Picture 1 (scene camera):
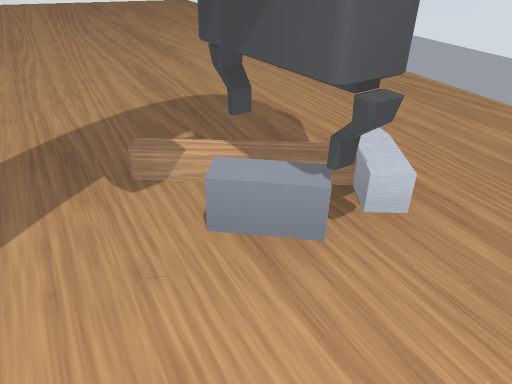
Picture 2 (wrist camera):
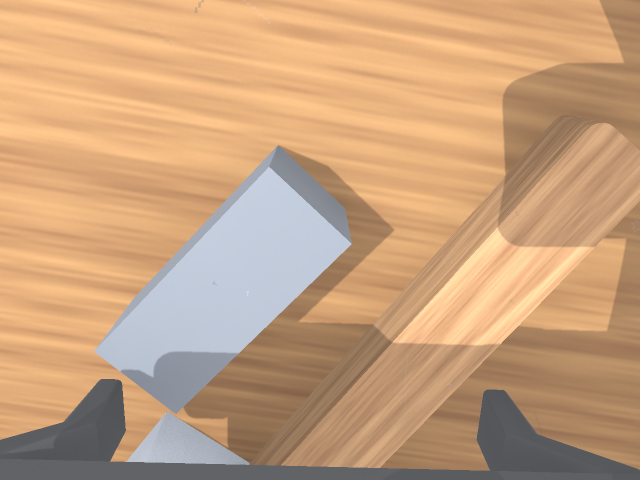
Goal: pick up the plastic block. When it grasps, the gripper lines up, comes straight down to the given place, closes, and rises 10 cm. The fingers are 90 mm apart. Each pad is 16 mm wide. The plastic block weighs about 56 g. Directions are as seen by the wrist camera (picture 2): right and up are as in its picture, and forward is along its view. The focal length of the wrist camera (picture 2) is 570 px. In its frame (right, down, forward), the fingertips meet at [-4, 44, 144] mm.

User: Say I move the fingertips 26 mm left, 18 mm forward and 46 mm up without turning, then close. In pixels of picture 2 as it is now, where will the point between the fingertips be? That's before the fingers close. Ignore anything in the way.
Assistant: [214, 230]

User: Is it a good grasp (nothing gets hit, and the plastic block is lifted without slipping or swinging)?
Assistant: Yes.
